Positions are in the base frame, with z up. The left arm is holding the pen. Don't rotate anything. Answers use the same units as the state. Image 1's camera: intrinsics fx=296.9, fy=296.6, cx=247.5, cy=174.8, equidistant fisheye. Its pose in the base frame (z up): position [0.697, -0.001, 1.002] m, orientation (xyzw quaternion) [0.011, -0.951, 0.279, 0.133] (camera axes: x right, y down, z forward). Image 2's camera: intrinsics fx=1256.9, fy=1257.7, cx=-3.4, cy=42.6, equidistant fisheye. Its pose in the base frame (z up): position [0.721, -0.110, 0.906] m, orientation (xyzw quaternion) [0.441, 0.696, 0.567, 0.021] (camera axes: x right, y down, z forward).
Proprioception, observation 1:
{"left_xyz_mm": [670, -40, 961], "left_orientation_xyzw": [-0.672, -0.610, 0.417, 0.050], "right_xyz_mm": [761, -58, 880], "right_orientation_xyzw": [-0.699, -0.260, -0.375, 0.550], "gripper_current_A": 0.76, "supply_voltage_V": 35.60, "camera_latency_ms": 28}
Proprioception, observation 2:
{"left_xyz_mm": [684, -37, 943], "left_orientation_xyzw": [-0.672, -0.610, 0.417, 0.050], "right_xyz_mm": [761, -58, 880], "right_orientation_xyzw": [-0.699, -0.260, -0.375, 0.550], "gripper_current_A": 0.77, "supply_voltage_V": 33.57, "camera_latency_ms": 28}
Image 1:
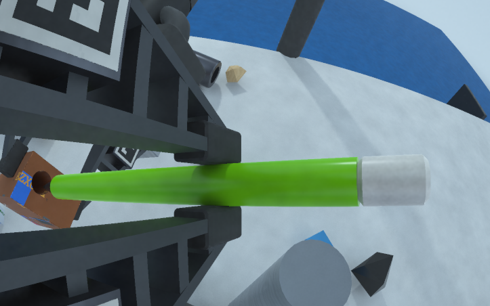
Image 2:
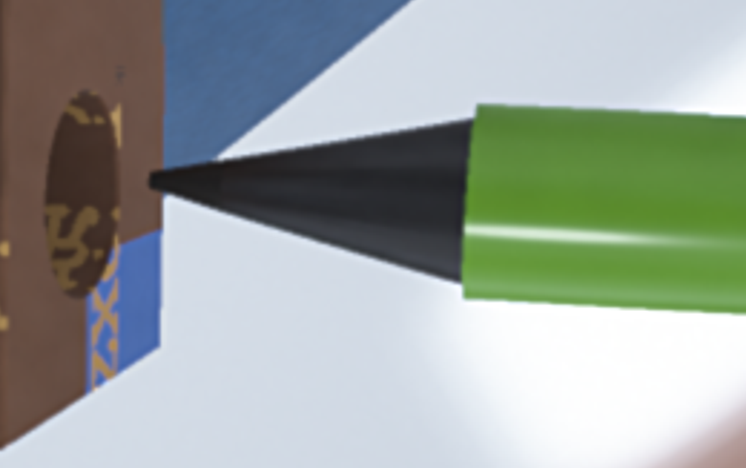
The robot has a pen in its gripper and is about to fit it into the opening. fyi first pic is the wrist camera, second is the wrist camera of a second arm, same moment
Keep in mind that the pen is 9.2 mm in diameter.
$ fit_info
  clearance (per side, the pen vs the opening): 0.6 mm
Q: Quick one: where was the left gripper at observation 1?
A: [670, -40, 961]
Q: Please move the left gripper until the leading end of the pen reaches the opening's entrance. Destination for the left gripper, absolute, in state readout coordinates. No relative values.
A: [686, -39, 942]
